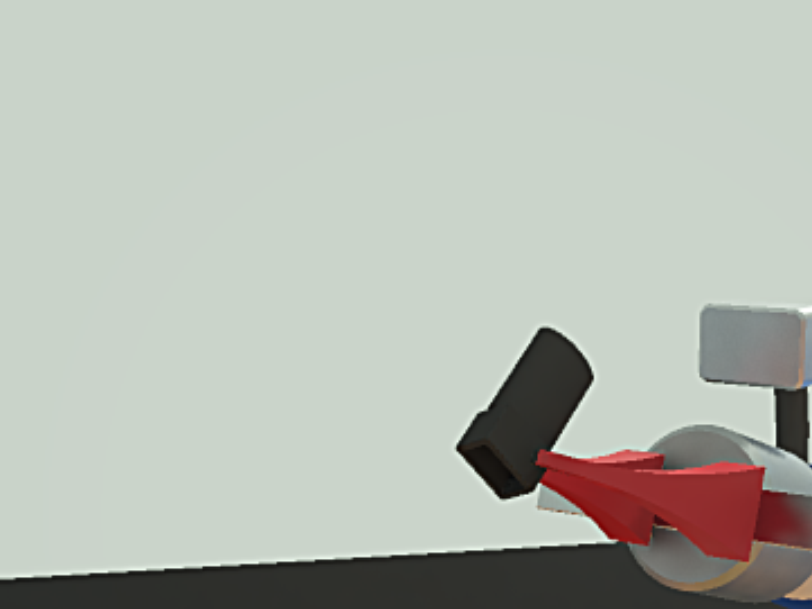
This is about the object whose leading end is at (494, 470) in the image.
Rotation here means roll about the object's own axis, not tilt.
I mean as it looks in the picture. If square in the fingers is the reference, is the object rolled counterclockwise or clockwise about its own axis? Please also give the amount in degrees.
21.8 degrees counterclockwise
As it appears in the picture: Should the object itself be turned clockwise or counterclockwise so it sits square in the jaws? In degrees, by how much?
21.8 degrees clockwise
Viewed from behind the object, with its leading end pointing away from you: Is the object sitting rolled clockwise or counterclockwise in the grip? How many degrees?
21.8 degrees clockwise
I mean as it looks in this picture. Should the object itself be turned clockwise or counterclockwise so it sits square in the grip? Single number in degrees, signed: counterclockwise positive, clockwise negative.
-21.8
